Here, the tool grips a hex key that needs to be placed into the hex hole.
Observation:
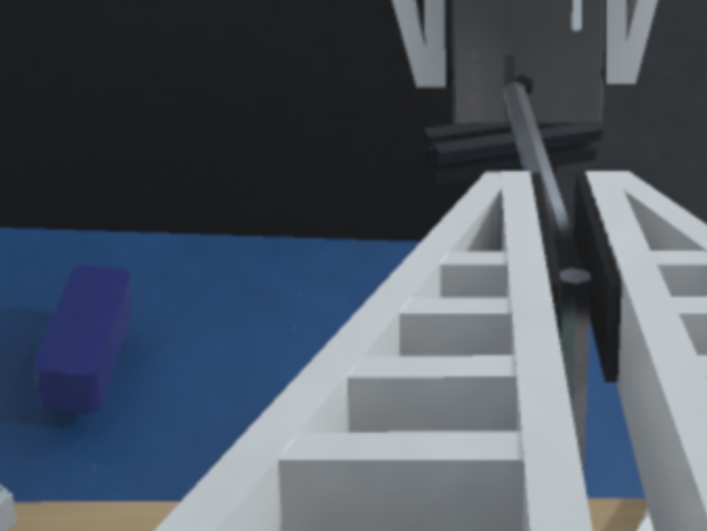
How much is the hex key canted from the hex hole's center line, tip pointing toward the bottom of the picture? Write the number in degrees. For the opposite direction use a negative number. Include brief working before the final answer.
Tip at (513, 91)
50 mm back along its center line: (544, 195)
If it were straight, that would be at (527, 180)
The difference has a component of 15.1 px toward the bottom of the picture
At about 7.73 px/mm, that's 15.1 / 7.73 = 2.0 mm
Its tail end leans asin(2.0 / 50) = 2° that way, so its tip points toward the top of the picture
Answer: -2

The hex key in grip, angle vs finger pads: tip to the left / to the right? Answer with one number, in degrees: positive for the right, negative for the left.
-3

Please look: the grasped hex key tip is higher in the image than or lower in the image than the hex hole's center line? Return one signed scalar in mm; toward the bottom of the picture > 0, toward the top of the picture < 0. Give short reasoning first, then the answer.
Tip at (513, 91), hex hole at (522, 86)
Gap along the axis ≈ 1.2 mm
Pushed straight in, it lands at (513, 89)
Its miss has a component of 3.1 px toward the bottom of the picture
Scale that way ≈ 5.91 px/mm
Offset = 3.1 / 5.91 = 0.5 mm
Answer: 0.5

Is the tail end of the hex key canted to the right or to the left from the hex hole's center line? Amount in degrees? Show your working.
Tip at (513, 91)
50 mm back along its center line: (544, 195)
If it were straight, that would be at (527, 180)
The difference has a component of 18.0 px to the right
At about 8.11 px/mm, that's 18.0 / 8.11 = 2.2 mm
Its tail end leans asin(2.2 / 50) = 3° that way, so its tip points to the left
Answer: Right, 3°
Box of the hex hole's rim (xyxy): [511, 75, 532, 97]
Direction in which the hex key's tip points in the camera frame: [-0.05, -0.35, 0.94]
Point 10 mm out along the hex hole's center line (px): (524, 100)
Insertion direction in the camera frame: [0.00, -0.31, 0.95]
